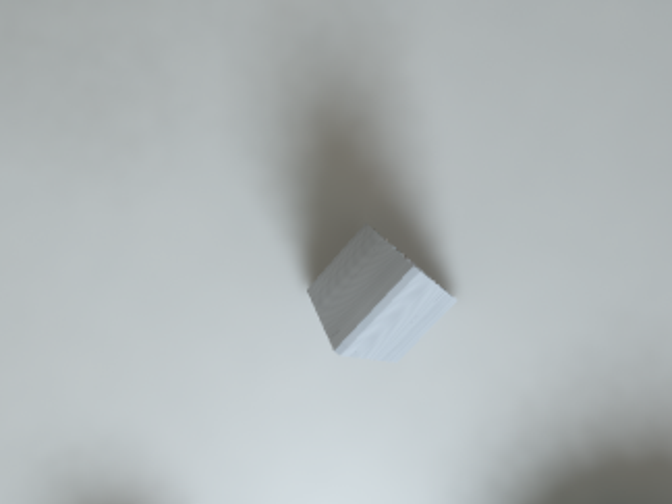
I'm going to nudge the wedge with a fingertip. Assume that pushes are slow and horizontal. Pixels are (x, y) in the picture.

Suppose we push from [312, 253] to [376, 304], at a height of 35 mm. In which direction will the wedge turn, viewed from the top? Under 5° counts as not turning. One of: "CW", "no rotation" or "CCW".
no rotation
